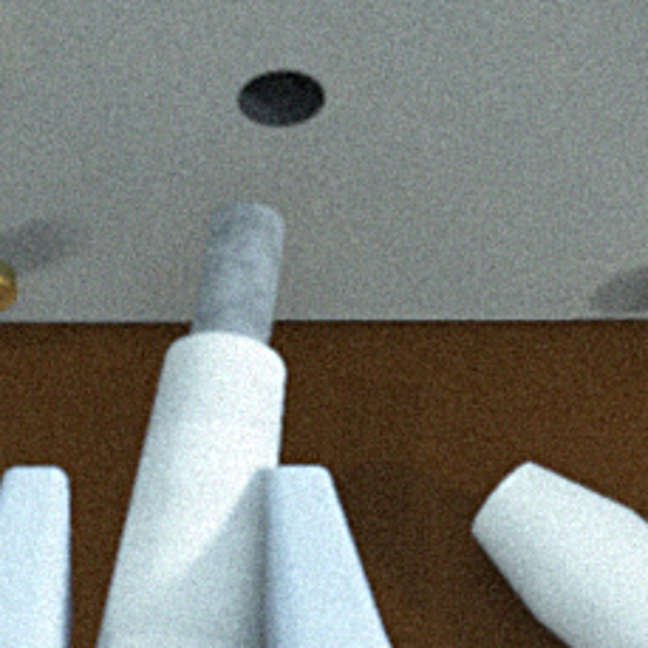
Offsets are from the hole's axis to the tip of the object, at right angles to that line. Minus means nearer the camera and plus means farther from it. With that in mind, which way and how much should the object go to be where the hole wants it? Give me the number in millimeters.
-5.4 mm
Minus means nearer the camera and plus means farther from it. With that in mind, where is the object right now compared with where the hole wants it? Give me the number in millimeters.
+5.4 mm
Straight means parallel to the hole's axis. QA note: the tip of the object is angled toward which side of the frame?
Right
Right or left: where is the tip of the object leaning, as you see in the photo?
right
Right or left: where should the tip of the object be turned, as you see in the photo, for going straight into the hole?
left
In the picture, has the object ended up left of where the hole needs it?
Yes
